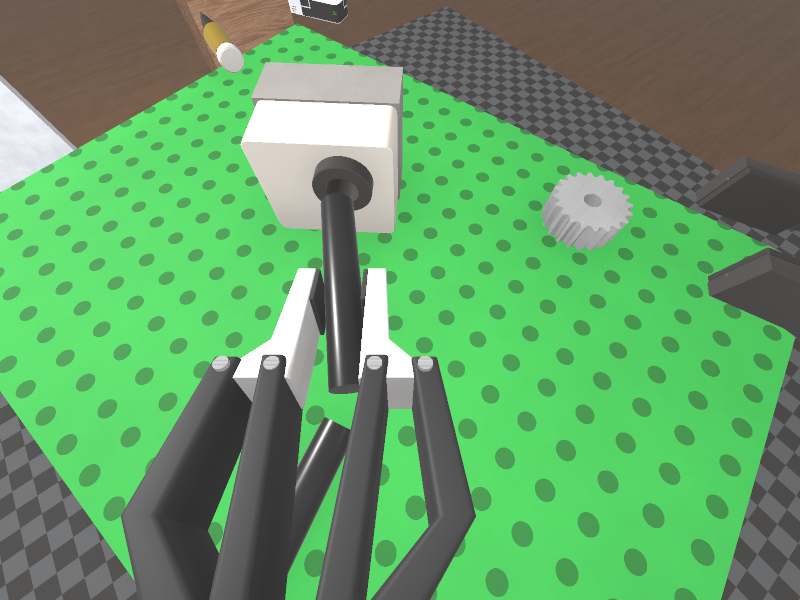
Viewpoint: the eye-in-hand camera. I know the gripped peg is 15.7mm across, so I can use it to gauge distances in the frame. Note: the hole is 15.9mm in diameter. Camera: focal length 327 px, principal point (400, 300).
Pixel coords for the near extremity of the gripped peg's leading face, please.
(339, 193)

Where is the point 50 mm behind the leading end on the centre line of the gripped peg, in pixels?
(343, 295)

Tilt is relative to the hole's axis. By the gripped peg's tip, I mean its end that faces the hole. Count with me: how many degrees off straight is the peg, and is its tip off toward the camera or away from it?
4 degrees, away from the camera.

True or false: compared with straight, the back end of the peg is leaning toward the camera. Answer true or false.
true

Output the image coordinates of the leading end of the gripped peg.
(337, 205)

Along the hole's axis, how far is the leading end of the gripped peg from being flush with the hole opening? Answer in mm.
5.7 mm

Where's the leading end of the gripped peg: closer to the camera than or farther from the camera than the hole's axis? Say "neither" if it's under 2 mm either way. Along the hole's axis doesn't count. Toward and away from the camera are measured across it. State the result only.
Farther

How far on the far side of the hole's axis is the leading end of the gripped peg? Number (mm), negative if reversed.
3.7

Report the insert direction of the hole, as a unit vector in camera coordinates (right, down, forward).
[0.06, -0.90, 0.44]

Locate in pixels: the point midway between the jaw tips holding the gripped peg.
(345, 288)

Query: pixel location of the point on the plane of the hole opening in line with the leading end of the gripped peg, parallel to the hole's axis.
(338, 196)

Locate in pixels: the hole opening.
(342, 191)

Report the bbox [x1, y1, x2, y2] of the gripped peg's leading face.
[320, 193, 353, 216]

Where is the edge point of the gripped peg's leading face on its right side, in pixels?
(353, 206)

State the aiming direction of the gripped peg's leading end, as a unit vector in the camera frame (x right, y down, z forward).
[-0.14, -0.89, 0.44]

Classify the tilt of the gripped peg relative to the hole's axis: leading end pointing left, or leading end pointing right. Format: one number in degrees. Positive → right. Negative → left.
-11

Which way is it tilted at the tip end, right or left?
left

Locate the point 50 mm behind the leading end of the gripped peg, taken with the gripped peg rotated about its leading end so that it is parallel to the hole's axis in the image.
(319, 297)
